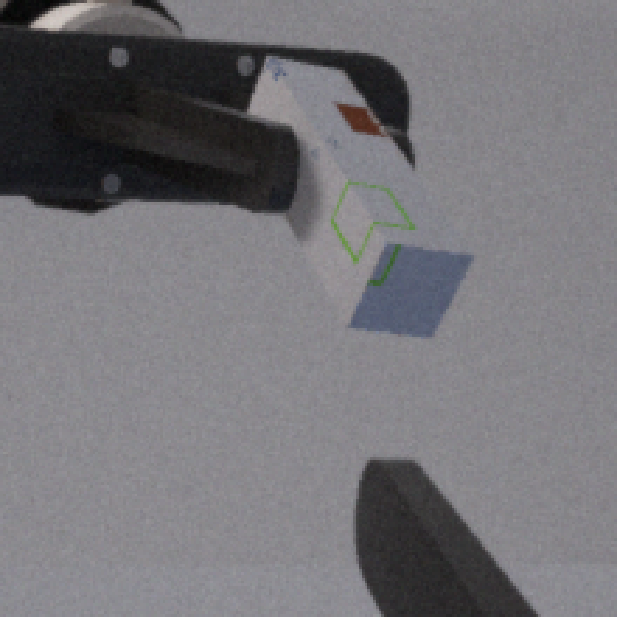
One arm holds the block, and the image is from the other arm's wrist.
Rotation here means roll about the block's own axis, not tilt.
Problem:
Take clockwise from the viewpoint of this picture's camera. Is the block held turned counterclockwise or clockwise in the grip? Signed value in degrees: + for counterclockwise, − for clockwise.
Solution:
-7
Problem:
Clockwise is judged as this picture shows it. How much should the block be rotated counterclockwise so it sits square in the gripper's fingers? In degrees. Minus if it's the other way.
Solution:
7
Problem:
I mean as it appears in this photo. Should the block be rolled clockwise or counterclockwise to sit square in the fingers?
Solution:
Counterclockwise
